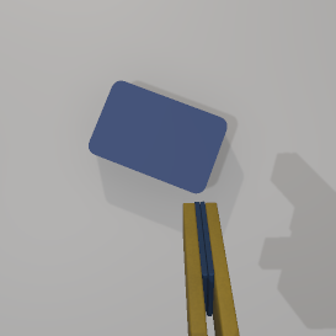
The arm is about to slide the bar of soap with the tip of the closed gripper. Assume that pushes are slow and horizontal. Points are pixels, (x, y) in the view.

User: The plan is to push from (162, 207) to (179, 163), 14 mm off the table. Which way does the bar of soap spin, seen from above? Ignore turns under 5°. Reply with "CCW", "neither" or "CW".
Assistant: CCW
